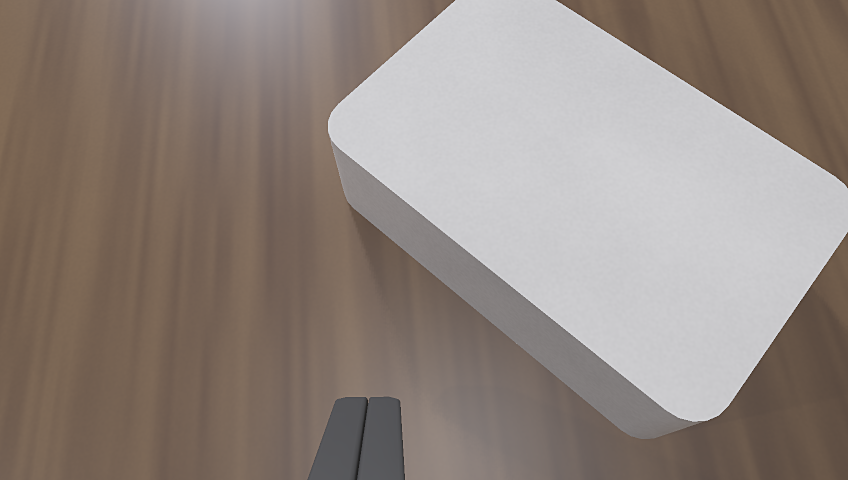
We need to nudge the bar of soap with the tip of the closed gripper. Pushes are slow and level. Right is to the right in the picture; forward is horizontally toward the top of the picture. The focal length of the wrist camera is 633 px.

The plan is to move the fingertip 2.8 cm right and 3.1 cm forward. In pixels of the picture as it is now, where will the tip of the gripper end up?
(522, 239)

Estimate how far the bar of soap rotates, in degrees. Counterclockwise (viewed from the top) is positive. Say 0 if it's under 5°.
0

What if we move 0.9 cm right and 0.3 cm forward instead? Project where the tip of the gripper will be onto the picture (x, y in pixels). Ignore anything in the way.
(421, 389)
